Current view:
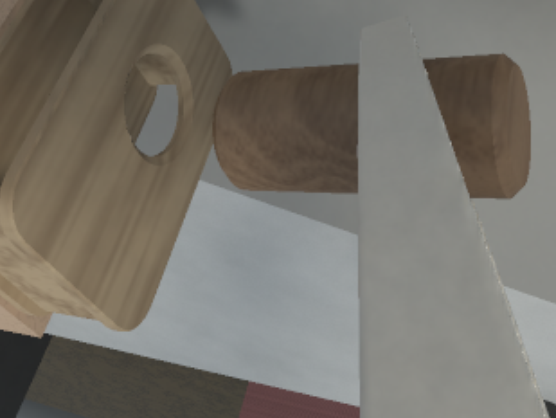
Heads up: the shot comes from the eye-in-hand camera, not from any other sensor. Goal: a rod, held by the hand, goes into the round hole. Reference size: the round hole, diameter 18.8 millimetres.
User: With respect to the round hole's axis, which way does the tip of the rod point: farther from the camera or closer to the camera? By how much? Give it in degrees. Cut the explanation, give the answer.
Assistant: 1° farther
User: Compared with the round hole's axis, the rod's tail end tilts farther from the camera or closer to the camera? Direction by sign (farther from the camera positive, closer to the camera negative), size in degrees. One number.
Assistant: -1
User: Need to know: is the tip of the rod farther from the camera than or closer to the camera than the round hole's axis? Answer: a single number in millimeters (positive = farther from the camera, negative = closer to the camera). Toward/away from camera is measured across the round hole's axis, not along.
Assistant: -7.3
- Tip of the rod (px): [238, 130]
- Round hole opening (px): [160, 104]
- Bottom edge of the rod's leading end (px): [240, 180]
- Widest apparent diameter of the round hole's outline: 104 px
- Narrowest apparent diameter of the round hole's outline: 59 px
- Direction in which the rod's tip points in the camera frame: [-0.83, 0.06, 0.56]
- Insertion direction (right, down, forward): [-0.84, 0.04, 0.54]
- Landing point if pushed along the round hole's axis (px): [136, 130]
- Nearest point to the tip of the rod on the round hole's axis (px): [259, 102]
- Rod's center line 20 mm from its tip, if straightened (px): [360, 130]
